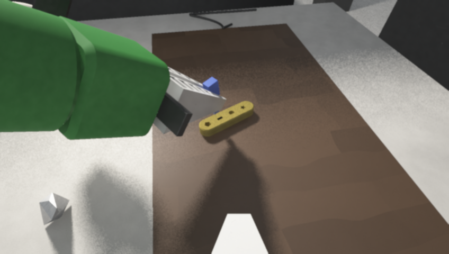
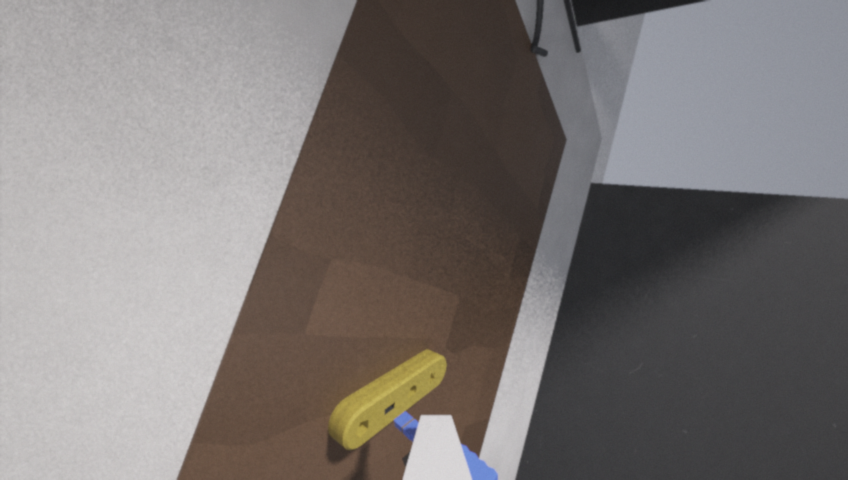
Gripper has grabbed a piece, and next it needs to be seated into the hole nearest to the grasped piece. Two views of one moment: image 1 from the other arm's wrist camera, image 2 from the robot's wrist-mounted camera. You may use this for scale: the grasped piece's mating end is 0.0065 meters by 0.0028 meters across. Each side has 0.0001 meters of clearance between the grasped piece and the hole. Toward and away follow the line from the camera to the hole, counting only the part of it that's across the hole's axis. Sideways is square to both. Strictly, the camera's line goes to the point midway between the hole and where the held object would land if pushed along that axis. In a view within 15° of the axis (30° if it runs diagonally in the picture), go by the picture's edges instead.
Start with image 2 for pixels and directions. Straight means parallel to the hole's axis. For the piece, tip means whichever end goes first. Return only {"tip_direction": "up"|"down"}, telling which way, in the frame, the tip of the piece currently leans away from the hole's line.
{"tip_direction": "up"}
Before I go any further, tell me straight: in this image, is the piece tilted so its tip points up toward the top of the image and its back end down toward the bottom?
Yes
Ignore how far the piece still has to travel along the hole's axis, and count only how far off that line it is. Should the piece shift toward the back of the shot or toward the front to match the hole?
Toward the back
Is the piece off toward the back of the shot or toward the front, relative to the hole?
Toward the front
